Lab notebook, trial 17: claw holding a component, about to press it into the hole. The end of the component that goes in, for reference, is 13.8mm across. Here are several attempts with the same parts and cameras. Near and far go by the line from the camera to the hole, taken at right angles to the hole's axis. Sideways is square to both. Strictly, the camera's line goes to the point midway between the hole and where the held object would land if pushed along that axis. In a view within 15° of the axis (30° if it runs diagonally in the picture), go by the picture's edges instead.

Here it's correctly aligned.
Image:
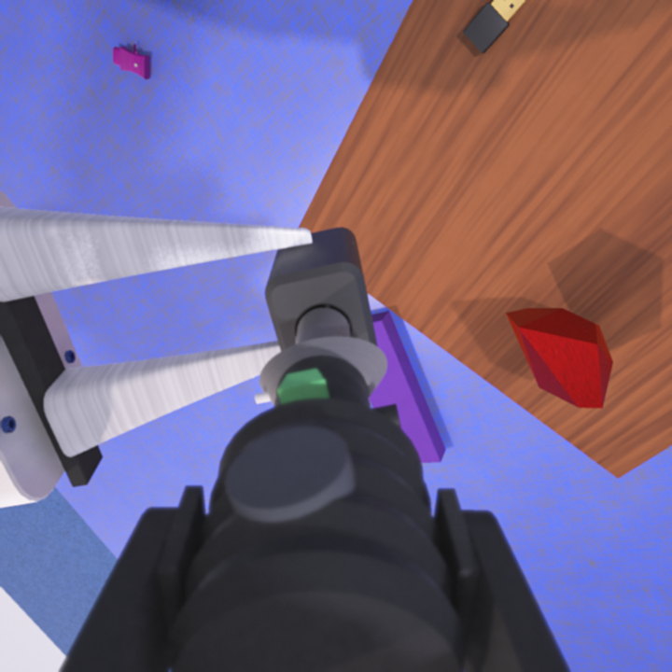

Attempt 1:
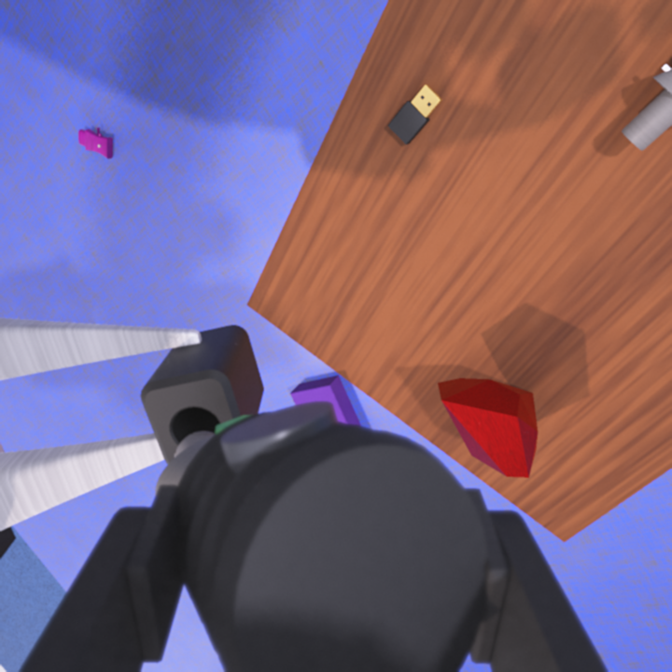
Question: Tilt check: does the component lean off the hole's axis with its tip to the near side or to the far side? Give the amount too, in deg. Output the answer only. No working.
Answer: Far side, 31°
